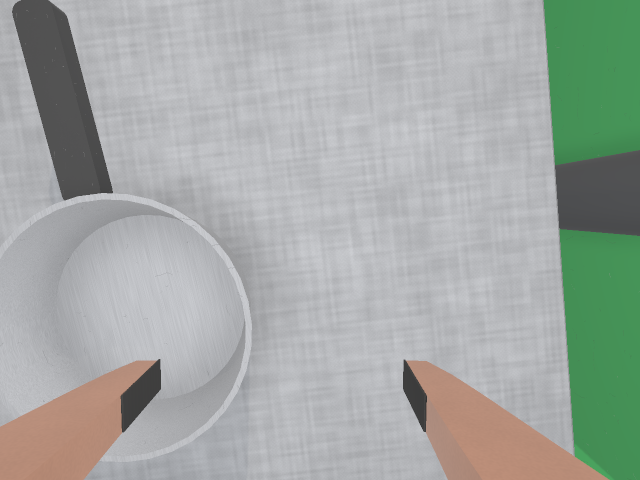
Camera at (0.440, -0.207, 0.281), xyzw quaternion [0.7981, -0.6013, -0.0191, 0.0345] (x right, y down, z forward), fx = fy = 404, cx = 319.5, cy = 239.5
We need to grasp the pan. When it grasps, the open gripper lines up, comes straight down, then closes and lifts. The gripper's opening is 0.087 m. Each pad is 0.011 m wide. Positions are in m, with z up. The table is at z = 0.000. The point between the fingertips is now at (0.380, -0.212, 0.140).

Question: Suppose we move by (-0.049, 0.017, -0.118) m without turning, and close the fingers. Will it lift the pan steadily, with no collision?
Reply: No.
